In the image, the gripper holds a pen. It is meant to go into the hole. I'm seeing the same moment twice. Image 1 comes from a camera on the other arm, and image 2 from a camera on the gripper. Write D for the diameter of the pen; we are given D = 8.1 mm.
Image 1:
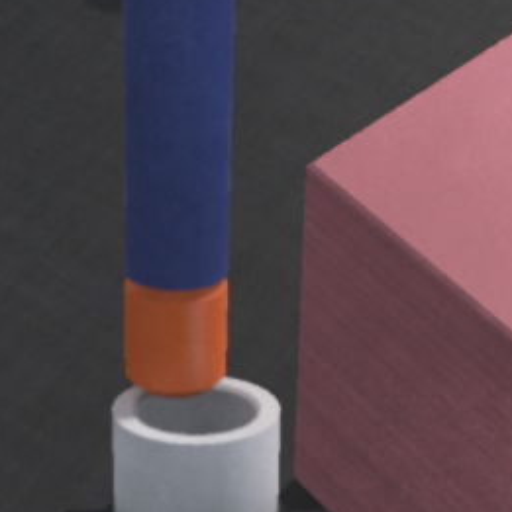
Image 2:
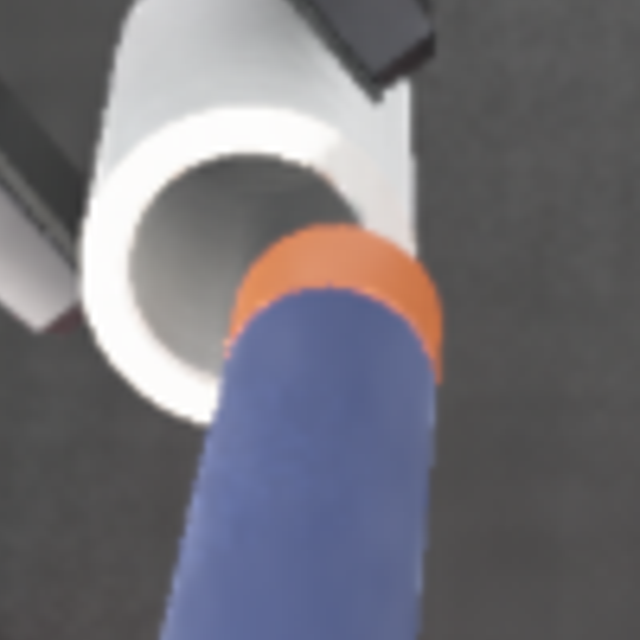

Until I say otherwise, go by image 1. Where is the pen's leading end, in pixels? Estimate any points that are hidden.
(175, 381)
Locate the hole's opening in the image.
(196, 407)
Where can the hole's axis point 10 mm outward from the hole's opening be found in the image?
(196, 288)
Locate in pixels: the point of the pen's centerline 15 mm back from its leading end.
(176, 206)
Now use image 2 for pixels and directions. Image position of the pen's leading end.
(338, 317)
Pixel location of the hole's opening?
(249, 269)
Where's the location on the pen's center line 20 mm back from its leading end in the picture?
(315, 475)
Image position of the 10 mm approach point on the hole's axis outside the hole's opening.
(243, 349)
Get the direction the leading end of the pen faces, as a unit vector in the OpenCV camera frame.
[0.07, -0.29, 0.95]
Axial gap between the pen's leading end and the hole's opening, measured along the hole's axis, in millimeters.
0.7 mm
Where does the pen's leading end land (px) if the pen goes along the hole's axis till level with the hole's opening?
(338, 312)
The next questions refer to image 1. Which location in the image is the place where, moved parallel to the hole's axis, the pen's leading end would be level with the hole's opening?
(175, 389)
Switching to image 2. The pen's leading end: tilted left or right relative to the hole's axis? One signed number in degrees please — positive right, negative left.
2
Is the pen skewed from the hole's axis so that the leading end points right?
yes
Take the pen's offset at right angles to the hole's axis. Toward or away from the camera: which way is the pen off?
Away from the camera
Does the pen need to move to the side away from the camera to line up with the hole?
No
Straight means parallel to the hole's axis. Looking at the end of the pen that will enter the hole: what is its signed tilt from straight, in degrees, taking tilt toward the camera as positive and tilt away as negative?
-2°
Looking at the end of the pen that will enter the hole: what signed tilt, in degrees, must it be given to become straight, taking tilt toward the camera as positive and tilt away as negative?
2°
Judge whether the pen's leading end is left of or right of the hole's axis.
right
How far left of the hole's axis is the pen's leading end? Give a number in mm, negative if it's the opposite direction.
-3.6
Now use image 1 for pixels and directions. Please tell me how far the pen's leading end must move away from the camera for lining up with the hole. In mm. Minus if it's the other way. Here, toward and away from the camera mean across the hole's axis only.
-3.6
